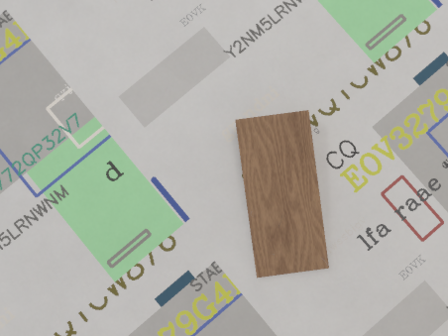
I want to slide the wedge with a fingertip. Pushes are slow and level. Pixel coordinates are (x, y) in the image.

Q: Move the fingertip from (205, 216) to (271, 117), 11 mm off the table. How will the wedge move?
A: It slides, and turns clockwise by about 25° (seen from above).
